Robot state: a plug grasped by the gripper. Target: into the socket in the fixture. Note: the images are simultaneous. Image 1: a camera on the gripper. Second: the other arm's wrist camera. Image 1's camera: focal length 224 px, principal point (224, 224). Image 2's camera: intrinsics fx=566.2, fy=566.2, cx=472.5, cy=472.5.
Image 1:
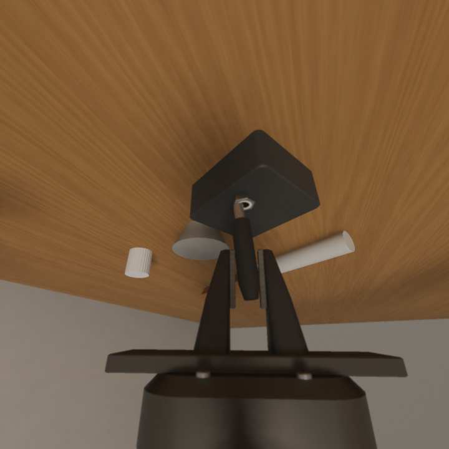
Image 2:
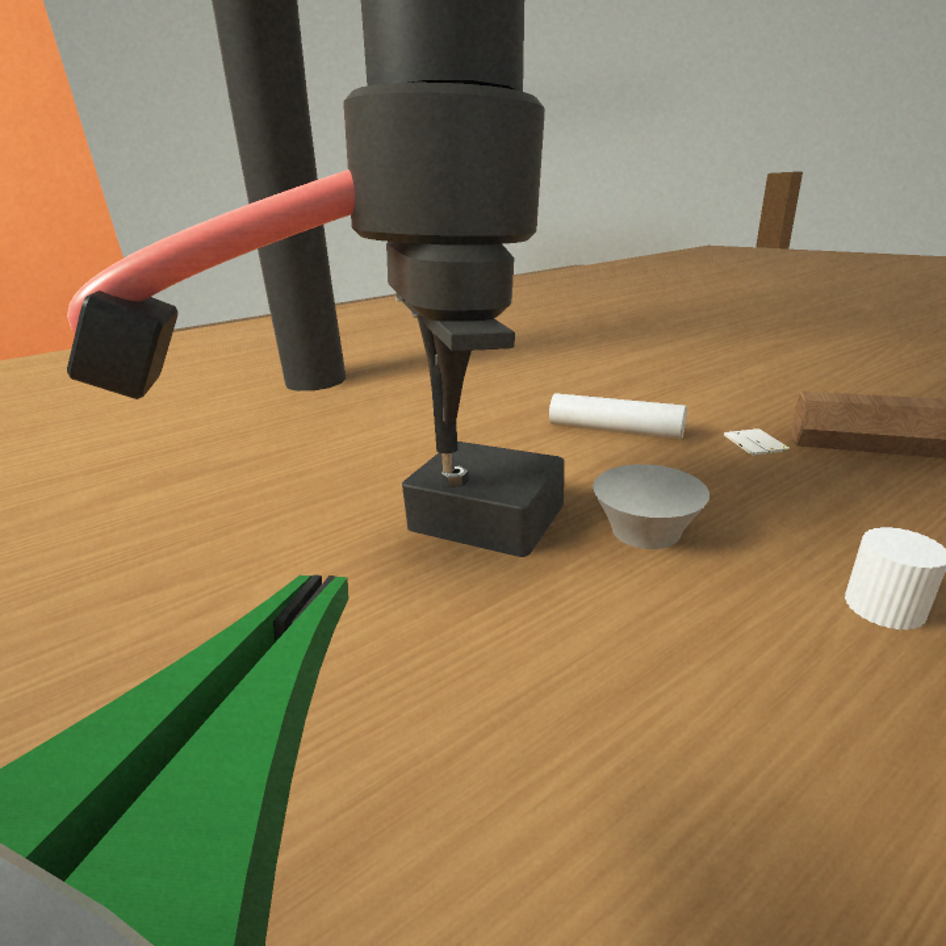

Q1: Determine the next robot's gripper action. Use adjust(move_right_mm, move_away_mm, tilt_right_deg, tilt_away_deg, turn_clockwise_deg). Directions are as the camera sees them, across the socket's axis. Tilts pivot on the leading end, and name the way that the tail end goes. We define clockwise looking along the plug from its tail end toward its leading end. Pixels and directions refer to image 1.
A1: adjust(3.4, 3.8, -4, -2, 0)
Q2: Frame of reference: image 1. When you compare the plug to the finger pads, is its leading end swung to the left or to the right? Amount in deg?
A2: left, 6 degrees
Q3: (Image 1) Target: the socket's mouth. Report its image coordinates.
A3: (244, 205)
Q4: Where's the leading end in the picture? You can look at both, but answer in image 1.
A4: (238, 204)
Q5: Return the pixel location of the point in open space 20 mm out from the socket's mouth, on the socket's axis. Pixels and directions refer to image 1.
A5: (246, 236)
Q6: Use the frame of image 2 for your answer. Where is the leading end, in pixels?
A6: (448, 471)
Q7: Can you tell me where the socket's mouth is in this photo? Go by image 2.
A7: (454, 471)
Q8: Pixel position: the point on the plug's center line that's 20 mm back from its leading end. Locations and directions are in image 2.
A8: (446, 431)
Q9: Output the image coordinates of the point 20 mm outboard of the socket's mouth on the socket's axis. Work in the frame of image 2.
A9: (451, 432)
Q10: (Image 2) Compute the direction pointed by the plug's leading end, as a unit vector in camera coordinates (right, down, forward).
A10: [0.05, 0.93, 0.38]
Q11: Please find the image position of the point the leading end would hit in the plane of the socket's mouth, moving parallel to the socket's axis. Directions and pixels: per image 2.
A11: (449, 475)
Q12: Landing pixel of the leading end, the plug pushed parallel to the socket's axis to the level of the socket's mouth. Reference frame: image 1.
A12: (237, 201)
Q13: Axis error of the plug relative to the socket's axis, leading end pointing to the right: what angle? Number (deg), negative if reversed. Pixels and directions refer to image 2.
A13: -1
